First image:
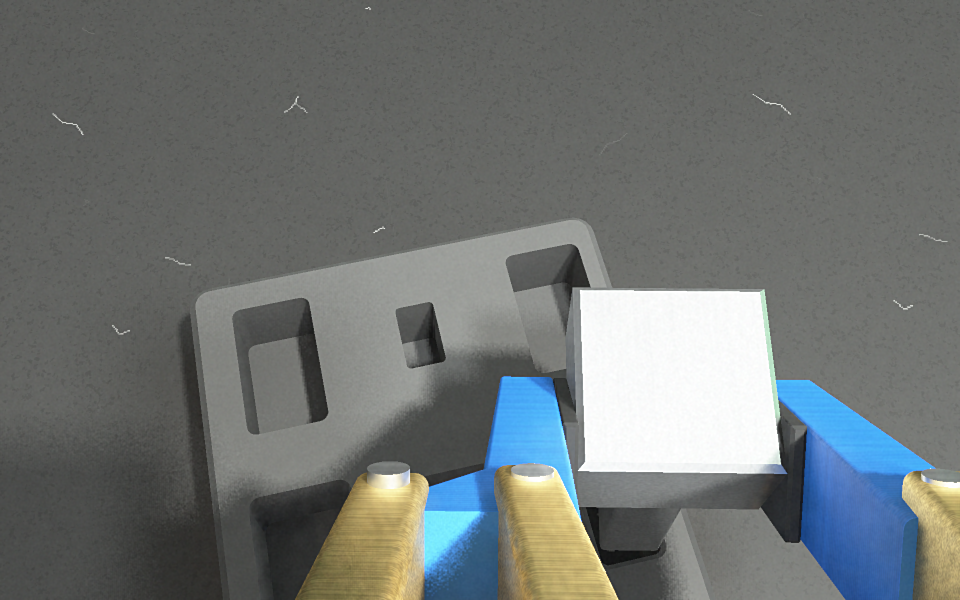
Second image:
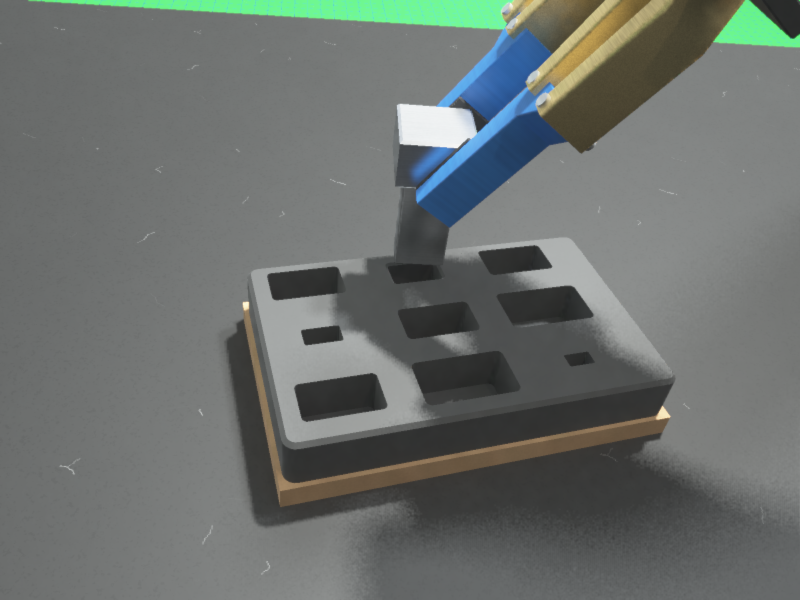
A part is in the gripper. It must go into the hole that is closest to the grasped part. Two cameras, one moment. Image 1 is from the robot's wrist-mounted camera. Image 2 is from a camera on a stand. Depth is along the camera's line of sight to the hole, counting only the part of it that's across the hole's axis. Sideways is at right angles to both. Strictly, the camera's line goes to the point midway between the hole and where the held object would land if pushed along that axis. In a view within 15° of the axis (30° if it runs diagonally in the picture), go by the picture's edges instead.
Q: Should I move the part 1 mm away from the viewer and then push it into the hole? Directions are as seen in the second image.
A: No. That move goes the wrong way. Roll the part 14.1° anticlockwise, as seen from its top. Move the part 1 mm toward the viewer. Then slide it straight in.
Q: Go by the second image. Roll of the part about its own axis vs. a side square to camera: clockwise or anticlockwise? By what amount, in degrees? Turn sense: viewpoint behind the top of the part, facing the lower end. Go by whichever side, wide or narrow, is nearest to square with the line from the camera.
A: 8.6° anticlockwise
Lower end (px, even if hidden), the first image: (626, 499)
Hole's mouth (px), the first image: (617, 506)
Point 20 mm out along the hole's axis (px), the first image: (631, 475)
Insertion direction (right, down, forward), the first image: [0.00, 0.46, 0.89]
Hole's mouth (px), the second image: (415, 270)
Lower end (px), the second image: (417, 257)
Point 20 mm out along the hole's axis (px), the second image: (420, 231)
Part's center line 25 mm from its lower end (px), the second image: (425, 207)
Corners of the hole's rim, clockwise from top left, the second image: (387, 264), (434, 259), (443, 277), (395, 282)
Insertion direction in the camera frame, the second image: [-0.10, 0.75, 0.65]
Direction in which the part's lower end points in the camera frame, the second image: [-0.10, 0.74, 0.67]
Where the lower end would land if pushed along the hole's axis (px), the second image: (416, 269)
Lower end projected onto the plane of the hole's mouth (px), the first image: (622, 509)
